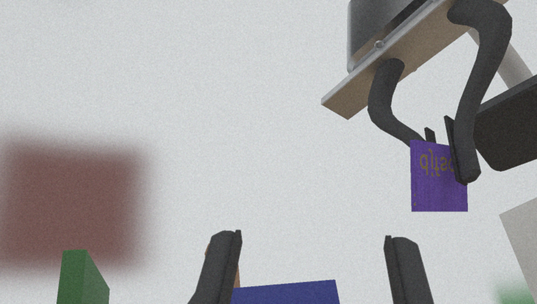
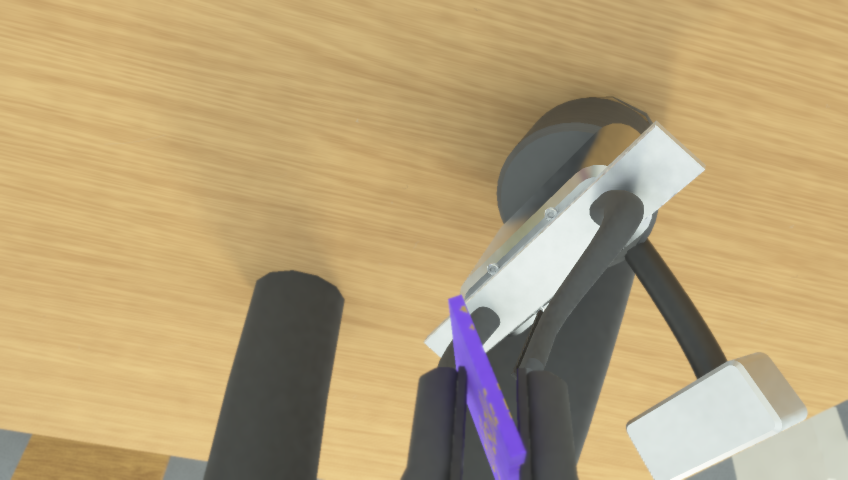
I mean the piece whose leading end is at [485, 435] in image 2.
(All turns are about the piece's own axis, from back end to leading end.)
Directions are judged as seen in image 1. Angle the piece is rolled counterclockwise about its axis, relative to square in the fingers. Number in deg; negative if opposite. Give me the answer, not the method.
-22

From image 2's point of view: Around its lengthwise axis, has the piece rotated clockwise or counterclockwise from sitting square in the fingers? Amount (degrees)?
counterclockwise, 22 degrees

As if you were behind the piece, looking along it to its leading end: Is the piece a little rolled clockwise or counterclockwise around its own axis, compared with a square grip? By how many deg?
counterclockwise, 22 degrees

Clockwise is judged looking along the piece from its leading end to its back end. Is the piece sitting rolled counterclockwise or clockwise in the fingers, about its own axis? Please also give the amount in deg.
clockwise, 22 degrees
